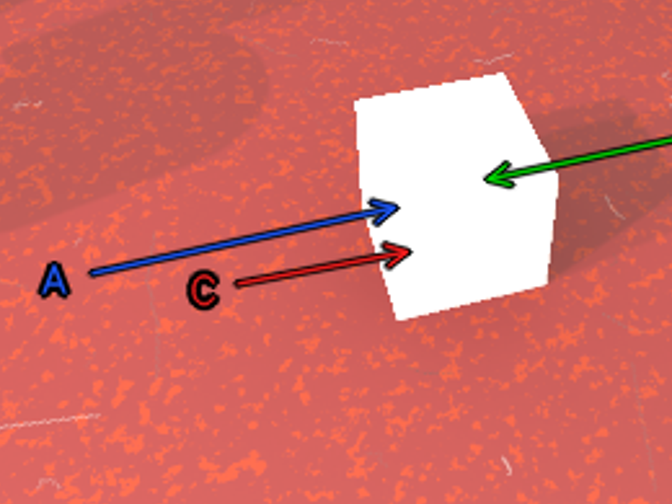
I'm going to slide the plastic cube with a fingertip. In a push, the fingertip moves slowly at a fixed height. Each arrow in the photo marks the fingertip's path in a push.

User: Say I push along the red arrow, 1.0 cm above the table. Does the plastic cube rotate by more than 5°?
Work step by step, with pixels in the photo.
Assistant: The push goes from (237, 283) to (407, 251).
In the photo, it goes mostly right.
The center of mass is at (451, 193). Projected to the push's height, it's at (451, 203).
The push's line passes below the center of mass.
Pushing right, below the center of mass, turns it counterclockwise.
Answer: Yes
